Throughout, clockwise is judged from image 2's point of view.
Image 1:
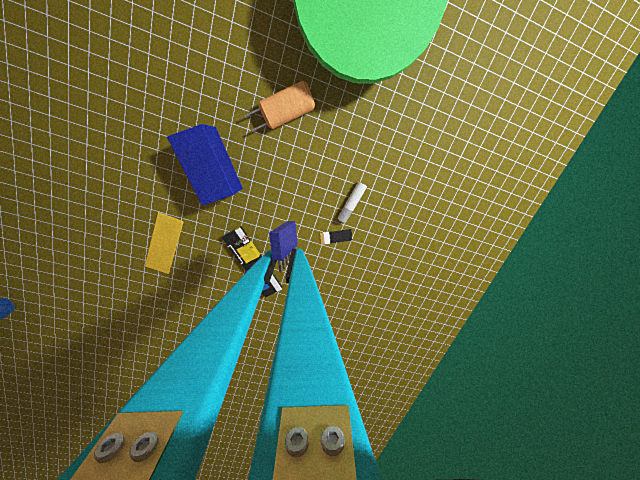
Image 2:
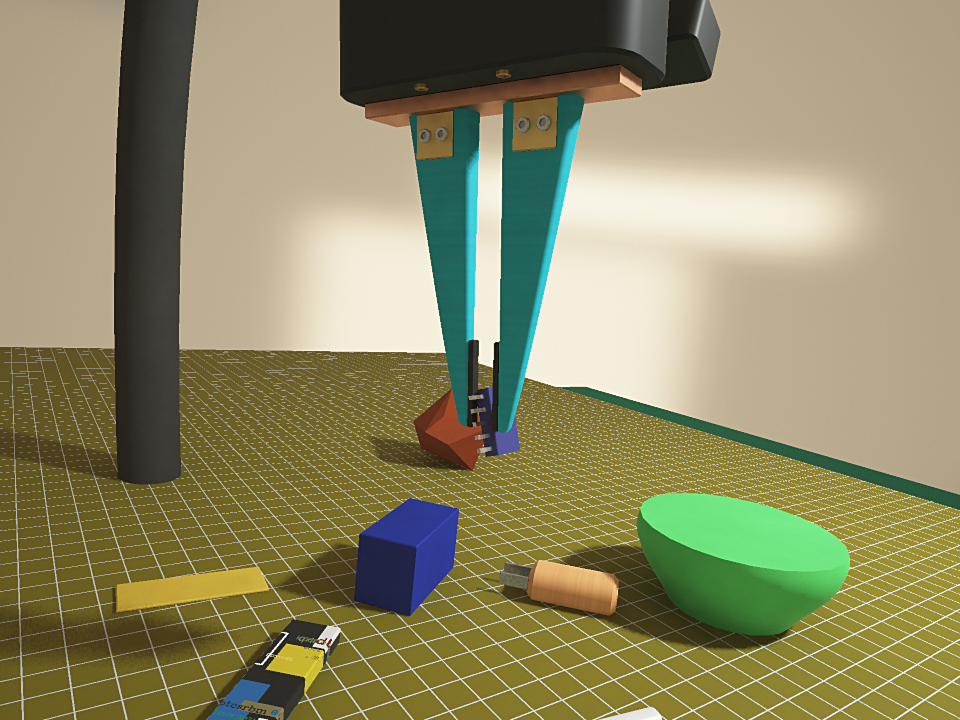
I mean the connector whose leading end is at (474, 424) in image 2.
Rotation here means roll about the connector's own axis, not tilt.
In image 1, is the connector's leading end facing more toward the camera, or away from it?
Away
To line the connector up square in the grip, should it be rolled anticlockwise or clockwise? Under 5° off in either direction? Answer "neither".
Clockwise
